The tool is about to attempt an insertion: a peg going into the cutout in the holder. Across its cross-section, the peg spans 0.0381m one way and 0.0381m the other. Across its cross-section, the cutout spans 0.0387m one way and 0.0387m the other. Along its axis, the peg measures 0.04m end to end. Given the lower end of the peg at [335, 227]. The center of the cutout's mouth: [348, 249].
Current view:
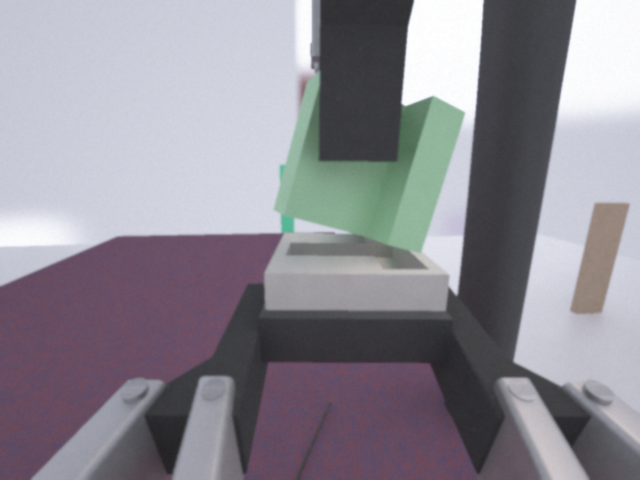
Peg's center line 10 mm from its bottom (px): [344, 197]
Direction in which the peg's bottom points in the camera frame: [-0.27, 0.96, 0.10]

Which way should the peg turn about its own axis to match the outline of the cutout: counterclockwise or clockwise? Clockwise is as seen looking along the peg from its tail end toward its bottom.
Clockwise

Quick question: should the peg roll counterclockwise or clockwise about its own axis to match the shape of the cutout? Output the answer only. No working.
Clockwise

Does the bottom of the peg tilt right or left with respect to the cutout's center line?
Left

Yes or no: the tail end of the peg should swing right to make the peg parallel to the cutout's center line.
No

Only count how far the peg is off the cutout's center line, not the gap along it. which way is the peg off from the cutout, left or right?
left

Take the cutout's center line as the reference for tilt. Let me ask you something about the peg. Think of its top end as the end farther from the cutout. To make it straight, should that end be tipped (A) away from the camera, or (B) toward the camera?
B

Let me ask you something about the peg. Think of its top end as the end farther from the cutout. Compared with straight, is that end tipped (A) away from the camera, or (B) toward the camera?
A
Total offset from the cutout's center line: 4.3 mm
